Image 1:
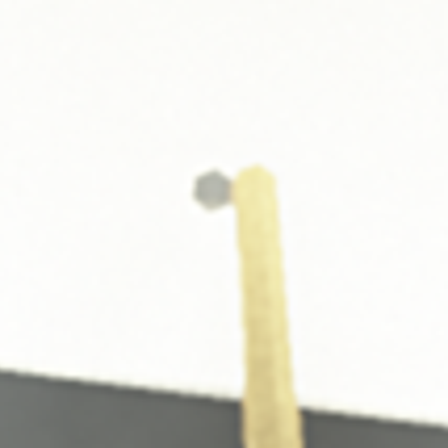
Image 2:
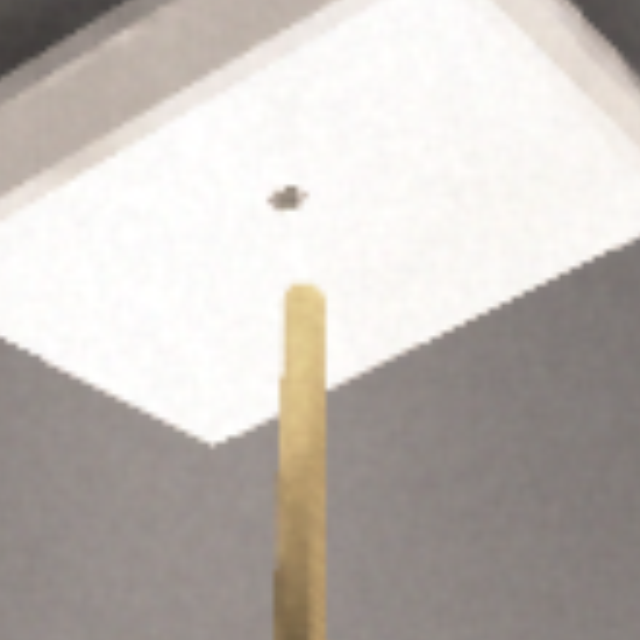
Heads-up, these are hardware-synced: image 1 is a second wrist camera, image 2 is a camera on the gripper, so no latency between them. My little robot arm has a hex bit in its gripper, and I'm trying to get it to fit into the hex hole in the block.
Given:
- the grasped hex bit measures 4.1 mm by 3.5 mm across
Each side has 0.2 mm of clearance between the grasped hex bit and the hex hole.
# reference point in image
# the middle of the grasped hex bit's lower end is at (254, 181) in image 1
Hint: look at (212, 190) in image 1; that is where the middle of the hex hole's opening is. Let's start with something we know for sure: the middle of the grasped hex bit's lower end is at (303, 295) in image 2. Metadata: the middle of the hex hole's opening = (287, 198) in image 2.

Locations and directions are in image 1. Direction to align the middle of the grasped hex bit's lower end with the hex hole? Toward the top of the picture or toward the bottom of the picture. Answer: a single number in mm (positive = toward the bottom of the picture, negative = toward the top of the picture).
3
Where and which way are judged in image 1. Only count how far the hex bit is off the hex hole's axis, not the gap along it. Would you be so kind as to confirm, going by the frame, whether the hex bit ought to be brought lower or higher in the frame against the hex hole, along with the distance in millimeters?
Lower, 3 mm
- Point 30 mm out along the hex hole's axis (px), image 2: (337, 488)
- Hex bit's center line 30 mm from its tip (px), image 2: (301, 545)
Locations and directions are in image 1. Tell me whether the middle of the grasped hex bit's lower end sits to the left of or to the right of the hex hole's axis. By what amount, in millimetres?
Right, 2 mm
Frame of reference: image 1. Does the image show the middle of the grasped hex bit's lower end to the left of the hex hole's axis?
No
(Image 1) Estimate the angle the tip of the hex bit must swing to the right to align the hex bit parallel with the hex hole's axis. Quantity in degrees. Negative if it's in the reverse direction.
-7
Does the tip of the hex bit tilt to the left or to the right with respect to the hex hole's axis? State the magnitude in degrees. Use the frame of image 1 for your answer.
Right, 7°
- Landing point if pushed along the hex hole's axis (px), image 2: (290, 218)
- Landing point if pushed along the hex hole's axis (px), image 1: (237, 160)
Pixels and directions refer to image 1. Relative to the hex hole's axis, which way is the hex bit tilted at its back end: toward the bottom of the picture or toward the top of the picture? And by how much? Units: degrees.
Down, 20°
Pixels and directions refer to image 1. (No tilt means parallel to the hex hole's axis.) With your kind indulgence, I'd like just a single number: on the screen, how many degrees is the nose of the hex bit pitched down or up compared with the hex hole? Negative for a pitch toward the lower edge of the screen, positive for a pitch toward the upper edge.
+20°
